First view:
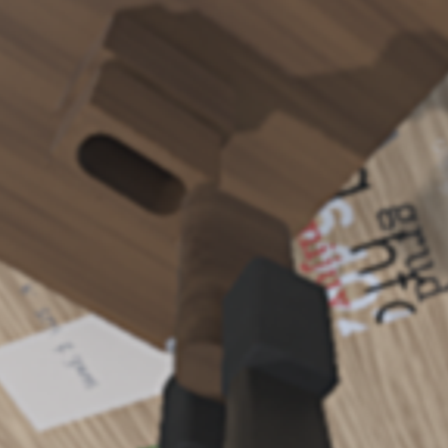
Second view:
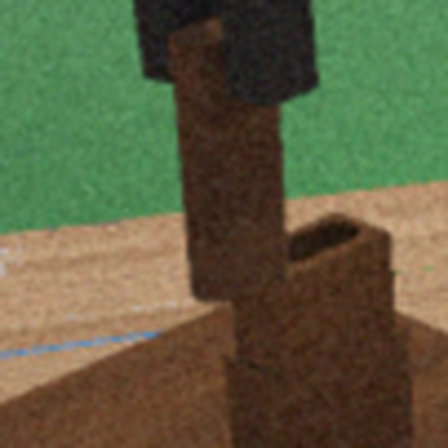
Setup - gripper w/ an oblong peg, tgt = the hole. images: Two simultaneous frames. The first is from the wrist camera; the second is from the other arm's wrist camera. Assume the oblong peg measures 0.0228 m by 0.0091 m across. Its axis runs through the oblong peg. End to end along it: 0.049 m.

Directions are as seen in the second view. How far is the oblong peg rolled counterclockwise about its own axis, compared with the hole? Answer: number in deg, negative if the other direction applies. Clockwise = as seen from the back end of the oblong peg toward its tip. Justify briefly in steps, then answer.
Across its tip, its midline runs from [221, 272] to [258, 286]
Matched to the hole, that would run from [224, 271] to [256, 287]
So it's rolled about 7° counterclockwise
Answer: 7
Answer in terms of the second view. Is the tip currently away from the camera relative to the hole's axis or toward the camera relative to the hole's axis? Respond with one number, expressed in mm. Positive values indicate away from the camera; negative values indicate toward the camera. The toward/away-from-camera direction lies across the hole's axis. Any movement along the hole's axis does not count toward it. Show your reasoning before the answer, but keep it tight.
The second view: tip at [240, 279], hole at [310, 242]
The first view: tip at [237, 221], hole at [132, 175]
Let g be the gap along the axis, d the offset away from the second view's camera, and s the offset to the right in the second view
s ≈ -14.0 mm
In the second view it looks -6.0 mm out along the axis: 0.91 g + 0.42 d + 0.01 s = -6.0
In the first view it looks 21.5 mm across the axis (right is positive): -0.89 d - 0.46 s = 21.5
Solving: g = 1.4 mm, d = -16.9 mm
Answer: -16.9
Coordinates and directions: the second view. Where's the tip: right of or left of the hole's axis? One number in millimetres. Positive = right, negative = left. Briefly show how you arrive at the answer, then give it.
Tip at [240, 279], hole at [310, 242]
Gap along the axis ≈ 1.3 mm
Pushed straight in, it lands at [240, 285]
Its miss has a component of 73.1 px left
Scale that way ≈ 5.23 px/mm
Offset = 73.1 / 5.23 = 14.0 mm
Answer: -14.0
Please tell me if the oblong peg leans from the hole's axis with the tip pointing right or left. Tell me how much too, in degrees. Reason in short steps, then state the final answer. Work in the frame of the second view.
Tip at [240, 279]
30 mm back along its center line: [230, 128]
If it were straight, that would be at [225, 127]
The difference has a component of 4.7 px right
At about 5.69 px/mm, that's 4.7 / 5.69 = 0.8 mm
Its back end leans asin(0.8 / 30) = 2° that way, so its tip points left
Answer: left, 2 degrees
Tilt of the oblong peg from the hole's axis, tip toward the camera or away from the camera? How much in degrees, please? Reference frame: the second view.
away, 1 degree
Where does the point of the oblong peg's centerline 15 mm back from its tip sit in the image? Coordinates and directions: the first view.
[239, 262]
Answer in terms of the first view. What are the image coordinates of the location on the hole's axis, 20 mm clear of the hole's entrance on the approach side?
[121, 231]
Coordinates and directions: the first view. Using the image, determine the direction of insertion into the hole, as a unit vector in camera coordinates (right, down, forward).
[-0.03, -0.59, 0.81]
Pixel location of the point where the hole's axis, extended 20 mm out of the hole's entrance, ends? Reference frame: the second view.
[303, 147]
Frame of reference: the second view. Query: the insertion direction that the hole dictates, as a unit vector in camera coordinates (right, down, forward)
[0.00, 0.85, 0.52]
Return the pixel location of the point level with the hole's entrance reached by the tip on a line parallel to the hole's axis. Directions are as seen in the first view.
[236, 218]
